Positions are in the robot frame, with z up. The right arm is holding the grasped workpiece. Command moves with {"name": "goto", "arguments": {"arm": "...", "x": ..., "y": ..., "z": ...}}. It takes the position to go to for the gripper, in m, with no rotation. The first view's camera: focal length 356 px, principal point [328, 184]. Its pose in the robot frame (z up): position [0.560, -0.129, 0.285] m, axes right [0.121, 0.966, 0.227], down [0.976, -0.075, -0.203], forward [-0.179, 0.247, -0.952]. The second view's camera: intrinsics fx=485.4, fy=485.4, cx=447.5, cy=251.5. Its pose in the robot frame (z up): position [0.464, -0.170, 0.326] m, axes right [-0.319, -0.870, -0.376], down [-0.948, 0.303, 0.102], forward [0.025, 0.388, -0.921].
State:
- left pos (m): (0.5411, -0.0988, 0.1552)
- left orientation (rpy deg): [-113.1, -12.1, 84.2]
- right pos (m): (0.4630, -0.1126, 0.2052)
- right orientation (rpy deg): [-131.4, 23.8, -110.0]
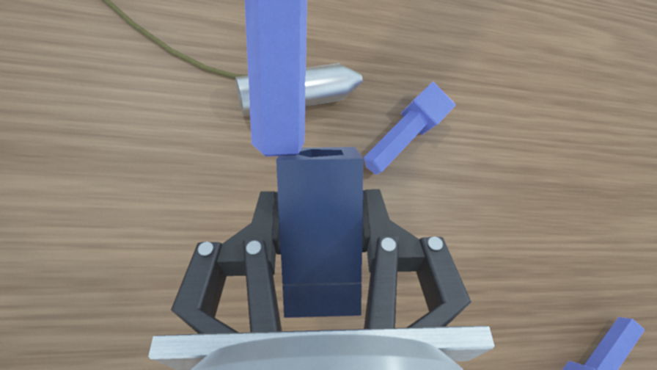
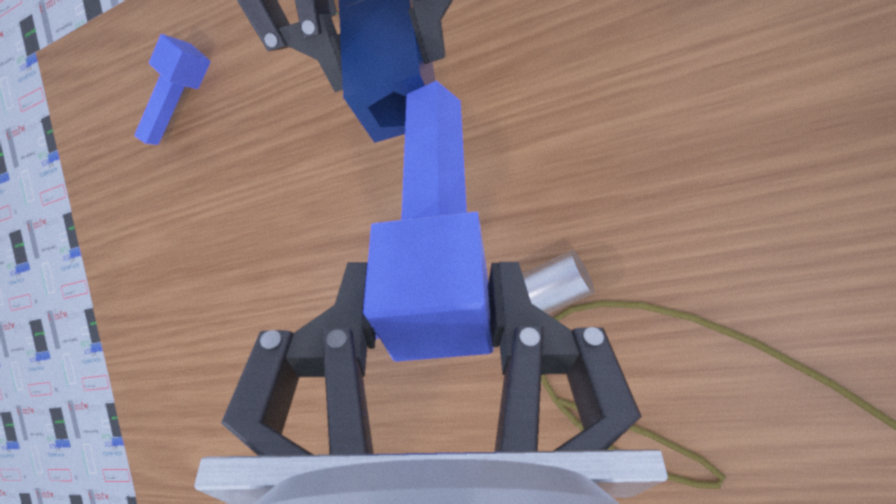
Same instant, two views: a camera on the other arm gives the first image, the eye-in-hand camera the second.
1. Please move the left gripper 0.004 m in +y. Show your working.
Now at (0.5411, -0.0988, 0.1552)
Move by (0.0000, 0.0040, 0.0000)
x: 0.5411 + 0.0000 = 0.5411
y: -0.0988 + 0.0040 = -0.0948
z: 0.1552 + 0.0000 = 0.1552
Final answer: {"name": "goto", "arguments": {"arm": "left", "x": 0.5411, "y": -0.0948, "z": 0.1552}}
